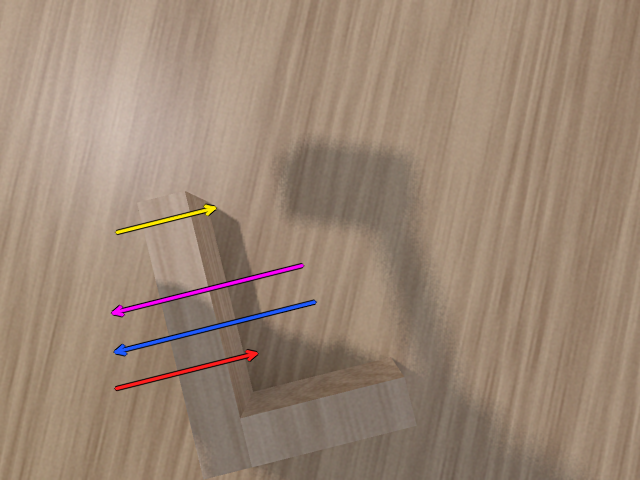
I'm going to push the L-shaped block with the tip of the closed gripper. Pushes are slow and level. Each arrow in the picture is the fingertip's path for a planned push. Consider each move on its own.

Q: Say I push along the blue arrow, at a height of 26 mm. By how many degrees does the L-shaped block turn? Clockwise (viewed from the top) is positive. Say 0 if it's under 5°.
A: -25

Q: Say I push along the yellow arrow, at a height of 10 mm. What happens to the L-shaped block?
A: It slides, and turns clockwise by about 20° (seen from above).
